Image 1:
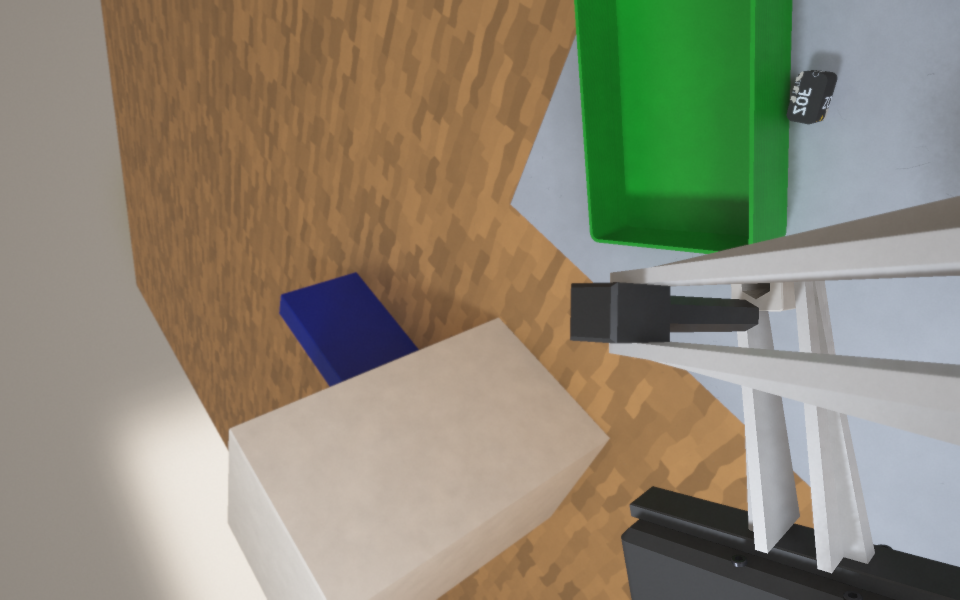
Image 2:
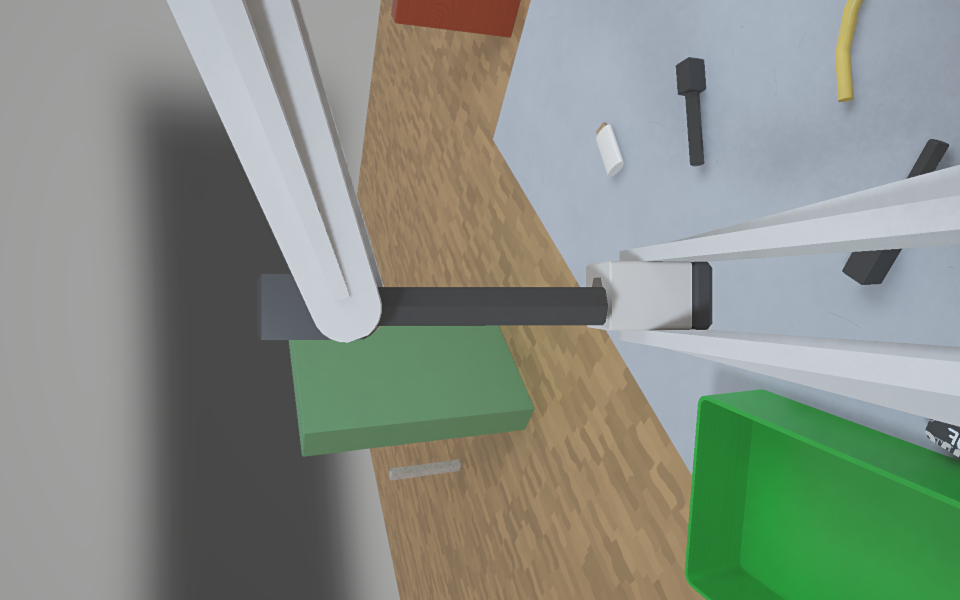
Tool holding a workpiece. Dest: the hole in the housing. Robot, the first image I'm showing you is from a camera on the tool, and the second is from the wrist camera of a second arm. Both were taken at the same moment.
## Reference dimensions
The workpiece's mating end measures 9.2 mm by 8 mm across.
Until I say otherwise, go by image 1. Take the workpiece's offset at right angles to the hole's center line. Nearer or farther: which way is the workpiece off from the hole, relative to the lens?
Farther
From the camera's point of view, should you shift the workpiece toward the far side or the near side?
The near side
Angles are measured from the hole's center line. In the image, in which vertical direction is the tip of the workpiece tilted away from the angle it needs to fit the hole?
Down
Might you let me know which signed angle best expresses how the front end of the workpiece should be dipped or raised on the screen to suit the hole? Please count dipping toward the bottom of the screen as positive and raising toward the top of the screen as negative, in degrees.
-5°
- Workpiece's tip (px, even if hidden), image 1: [746, 315]
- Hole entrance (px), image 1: [755, 283]
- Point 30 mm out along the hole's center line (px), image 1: [700, 288]
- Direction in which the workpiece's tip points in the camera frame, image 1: [0.76, 0.03, 0.64]
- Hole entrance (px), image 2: [597, 295]
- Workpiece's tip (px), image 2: [603, 305]
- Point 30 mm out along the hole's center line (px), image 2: [465, 295]
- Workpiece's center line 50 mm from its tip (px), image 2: [363, 306]
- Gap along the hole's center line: 1.9 mm
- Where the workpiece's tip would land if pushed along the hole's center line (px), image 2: [612, 305]
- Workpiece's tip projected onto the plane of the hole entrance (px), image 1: [749, 315]
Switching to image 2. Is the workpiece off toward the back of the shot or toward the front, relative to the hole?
Toward the front
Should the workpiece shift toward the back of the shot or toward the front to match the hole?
Toward the back
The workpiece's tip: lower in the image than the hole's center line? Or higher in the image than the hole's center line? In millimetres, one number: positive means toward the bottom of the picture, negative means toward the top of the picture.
+2.2
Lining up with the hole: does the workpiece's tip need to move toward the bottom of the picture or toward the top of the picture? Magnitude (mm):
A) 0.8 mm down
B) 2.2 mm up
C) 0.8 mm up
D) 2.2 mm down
B
